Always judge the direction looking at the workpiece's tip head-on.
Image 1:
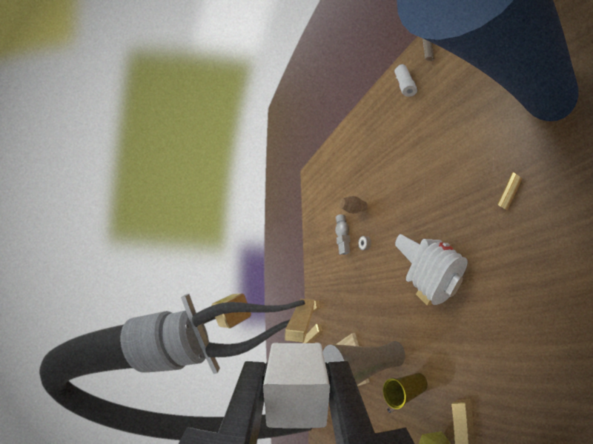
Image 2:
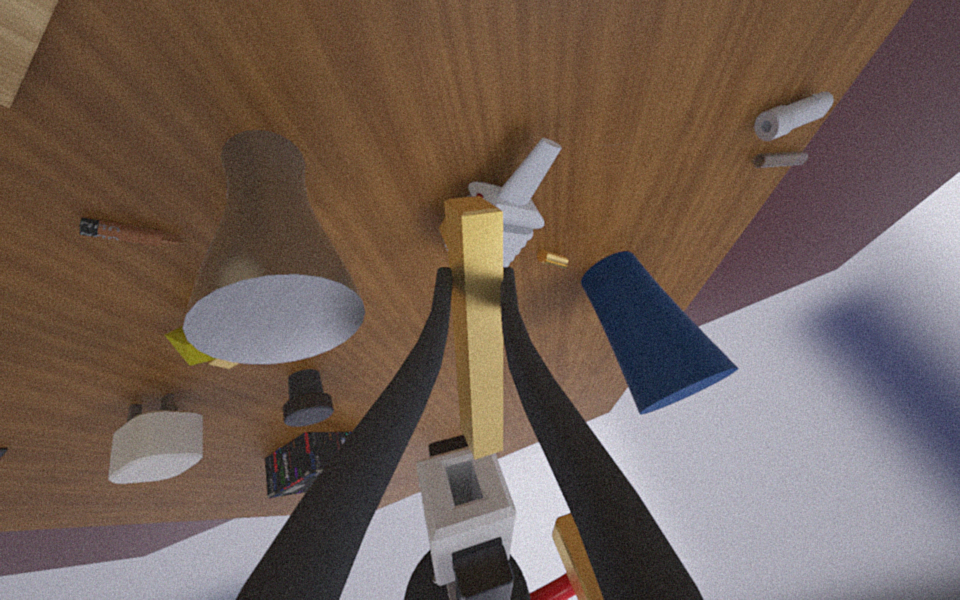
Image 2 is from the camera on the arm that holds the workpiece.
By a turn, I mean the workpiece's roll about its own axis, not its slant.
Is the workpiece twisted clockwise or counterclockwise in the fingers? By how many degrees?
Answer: Clockwise, 19.9°
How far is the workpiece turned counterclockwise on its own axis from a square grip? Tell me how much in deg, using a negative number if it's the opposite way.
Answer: -19.9
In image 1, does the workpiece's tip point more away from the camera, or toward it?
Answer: Toward
